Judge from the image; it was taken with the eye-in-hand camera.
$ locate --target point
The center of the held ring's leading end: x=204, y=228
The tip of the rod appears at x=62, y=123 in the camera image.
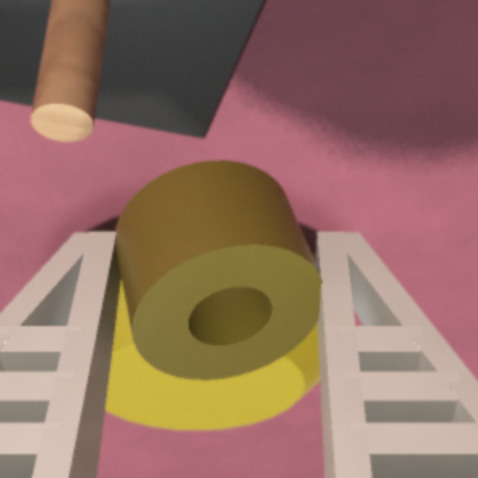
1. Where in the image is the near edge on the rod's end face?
x=62, y=104

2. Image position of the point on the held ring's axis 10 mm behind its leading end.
x=222, y=291

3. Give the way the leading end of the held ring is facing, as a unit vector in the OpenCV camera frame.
[-0.25, -0.64, 0.72]

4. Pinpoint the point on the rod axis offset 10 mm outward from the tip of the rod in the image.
x=51, y=191

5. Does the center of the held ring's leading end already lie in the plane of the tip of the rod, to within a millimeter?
No

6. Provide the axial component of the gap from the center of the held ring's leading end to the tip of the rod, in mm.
14.3 mm

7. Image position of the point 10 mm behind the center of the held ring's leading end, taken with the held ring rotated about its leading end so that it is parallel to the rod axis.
x=200, y=307

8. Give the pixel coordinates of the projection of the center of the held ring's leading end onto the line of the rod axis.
x=46, y=223

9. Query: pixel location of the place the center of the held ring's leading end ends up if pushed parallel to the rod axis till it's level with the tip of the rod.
x=208, y=129

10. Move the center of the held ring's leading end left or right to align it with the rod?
Left

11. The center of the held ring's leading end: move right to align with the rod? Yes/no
No

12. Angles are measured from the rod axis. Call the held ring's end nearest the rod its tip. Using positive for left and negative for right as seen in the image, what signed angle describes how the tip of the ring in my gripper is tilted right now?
12°

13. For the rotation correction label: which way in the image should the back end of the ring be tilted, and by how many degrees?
Left, 12°

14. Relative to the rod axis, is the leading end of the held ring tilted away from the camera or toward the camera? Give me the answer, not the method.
Away
